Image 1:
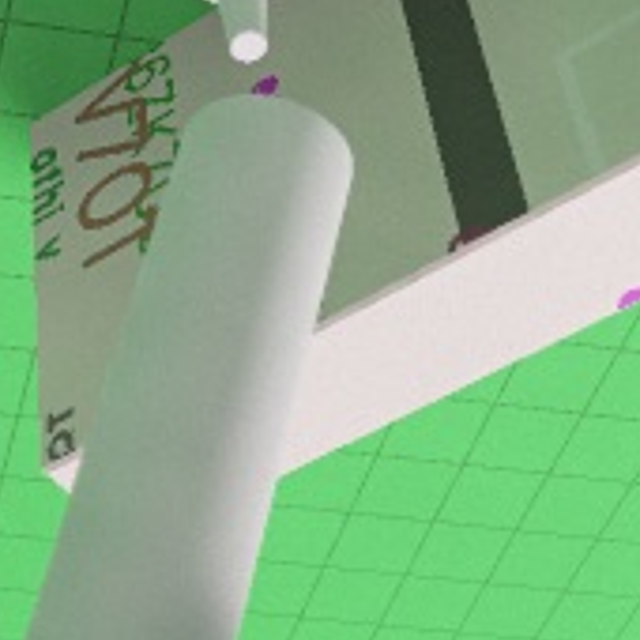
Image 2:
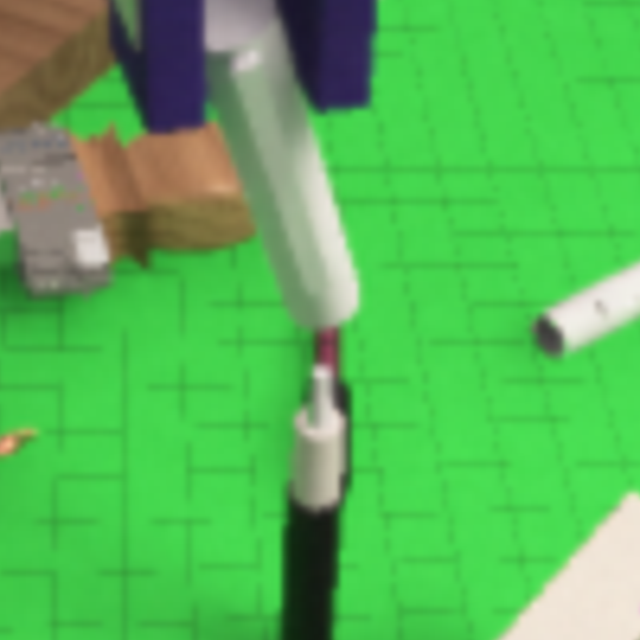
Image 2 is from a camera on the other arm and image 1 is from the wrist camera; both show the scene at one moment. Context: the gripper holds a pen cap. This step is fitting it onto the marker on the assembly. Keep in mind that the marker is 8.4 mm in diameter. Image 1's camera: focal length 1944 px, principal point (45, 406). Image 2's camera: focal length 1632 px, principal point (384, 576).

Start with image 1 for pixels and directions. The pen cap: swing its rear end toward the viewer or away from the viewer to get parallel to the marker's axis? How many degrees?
5° toward

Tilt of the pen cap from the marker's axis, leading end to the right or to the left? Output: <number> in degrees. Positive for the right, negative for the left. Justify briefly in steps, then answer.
Leading end at (267, 153)
30 mm back along its center line: (160, 533)
If it were straight, that would be at (323, 502)
The difference has a component of 168.1 px to the left
At about 17.79 px/mm, that's 168.1 / 17.79 = 9.4 mm
Its rear end leans asin(9.4 / 30) = 18° that way, so its leading end points to the right
Final answer: 18

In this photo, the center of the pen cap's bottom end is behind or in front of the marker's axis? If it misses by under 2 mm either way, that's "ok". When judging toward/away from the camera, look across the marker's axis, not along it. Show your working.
Image 1: leading end at (267, 153), marker at (248, 47)
Image 2: leading end at (322, 299), marker at (321, 372)
Let g be the gap along the axis, d the offset away from image 1's camera, and s the offset to the right in image 1
s ≈ 0.2 mm
In image 1 it looks 7.0 mm out along the axis: 0.61 g + 0.8 d = 7.0
In image 2 it looks 10.7 mm out along the axis: 0.74 g - 0.58 d + 0.33 s = 10.7
Solving: g = 13.3 mm, d = -1.4 mm
Final answer: ok
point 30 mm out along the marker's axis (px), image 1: (296, 347)
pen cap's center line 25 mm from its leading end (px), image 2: (285, 188)
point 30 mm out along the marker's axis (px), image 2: (331, 213)
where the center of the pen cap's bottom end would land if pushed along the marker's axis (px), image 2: (318, 367)
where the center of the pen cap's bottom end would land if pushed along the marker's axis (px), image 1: (248, 31)

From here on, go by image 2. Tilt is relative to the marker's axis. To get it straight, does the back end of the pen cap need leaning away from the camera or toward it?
Away from the camera

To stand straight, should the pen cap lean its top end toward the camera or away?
away
